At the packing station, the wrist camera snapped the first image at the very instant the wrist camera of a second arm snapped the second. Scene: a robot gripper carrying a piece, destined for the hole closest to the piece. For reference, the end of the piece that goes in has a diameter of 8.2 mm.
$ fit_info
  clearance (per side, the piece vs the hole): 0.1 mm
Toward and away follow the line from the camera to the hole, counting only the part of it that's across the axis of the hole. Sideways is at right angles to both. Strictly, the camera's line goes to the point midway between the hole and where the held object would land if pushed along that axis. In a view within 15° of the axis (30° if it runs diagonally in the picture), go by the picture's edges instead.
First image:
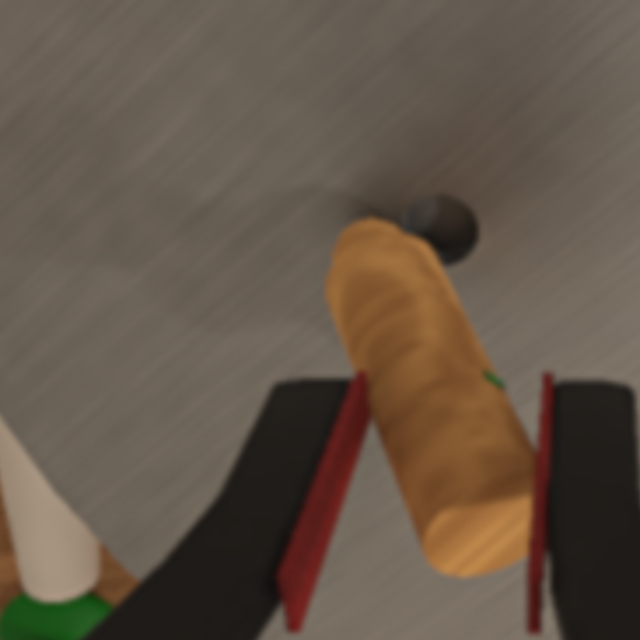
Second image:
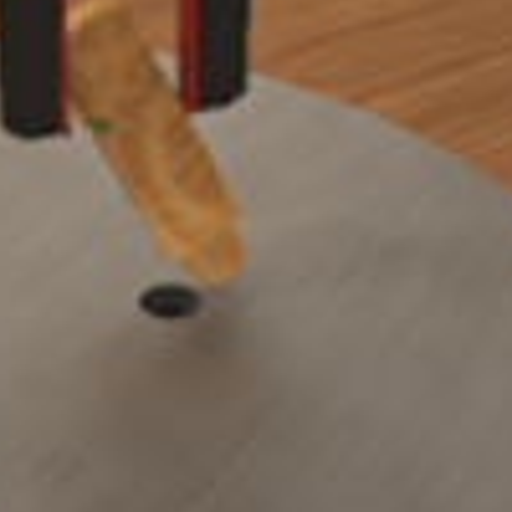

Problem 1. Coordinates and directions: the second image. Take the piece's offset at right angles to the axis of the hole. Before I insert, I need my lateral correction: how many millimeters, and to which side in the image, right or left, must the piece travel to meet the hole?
6.8 mm, left

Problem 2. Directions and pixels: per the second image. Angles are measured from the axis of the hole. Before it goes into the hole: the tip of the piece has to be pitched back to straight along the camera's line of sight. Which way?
Away from the lens

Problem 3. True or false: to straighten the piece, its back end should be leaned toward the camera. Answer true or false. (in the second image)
true

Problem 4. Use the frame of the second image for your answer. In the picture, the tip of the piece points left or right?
right

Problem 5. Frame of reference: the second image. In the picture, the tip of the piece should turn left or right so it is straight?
left

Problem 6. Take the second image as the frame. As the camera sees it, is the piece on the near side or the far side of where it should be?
the far side

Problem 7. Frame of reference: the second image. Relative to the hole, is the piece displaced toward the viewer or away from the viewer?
Away from the viewer
